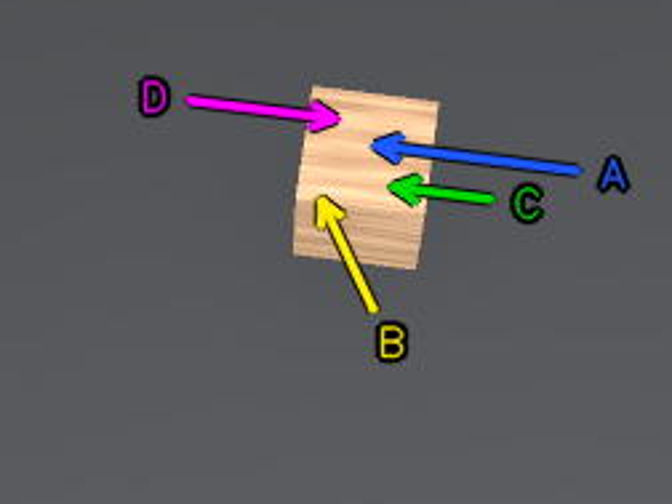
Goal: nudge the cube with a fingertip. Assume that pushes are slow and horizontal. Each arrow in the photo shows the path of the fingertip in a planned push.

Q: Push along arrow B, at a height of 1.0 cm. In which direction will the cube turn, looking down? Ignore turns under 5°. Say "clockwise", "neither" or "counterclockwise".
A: clockwise

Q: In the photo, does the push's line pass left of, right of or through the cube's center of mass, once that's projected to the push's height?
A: Left of it

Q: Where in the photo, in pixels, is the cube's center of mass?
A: (364, 179)

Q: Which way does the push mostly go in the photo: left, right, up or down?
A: up
